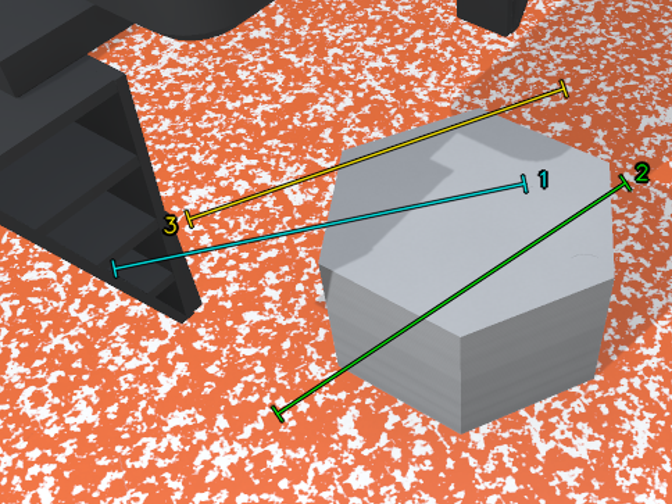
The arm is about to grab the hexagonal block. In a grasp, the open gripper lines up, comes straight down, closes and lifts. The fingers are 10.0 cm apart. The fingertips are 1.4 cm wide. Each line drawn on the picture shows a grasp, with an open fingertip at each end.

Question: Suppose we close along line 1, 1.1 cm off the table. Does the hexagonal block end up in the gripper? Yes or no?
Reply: No
